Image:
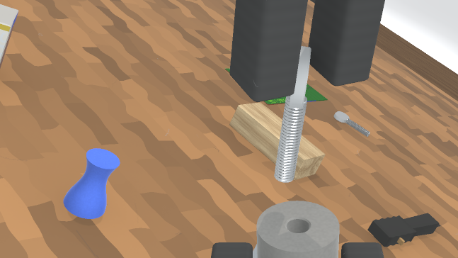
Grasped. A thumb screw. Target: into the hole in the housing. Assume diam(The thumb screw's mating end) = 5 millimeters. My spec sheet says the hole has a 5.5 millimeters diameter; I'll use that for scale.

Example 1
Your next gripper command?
Swing the thumb screw's back end 7° to the left and 4° away from the viewer, pivoting on its leading end. Move the thumb screw 3.4 mm to the right and 7.3 mm toward the viewer. Then slide it straight in.

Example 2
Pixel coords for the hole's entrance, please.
(298,224)

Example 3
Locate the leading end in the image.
(284,176)

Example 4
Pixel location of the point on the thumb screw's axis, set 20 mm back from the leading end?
(295,106)

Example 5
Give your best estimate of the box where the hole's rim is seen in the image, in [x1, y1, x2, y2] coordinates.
[286, 217, 309, 232]

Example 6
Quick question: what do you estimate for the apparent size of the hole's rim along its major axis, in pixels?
23

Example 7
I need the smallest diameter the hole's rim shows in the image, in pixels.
14

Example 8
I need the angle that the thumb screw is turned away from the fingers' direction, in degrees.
2

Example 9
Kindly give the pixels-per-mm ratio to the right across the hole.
4.2

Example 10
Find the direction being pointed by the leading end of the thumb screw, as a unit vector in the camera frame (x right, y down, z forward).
[-0.13, 0.88, 0.46]

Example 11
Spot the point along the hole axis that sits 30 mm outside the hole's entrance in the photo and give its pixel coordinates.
(299,111)

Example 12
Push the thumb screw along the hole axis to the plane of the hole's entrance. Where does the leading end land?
(284,206)
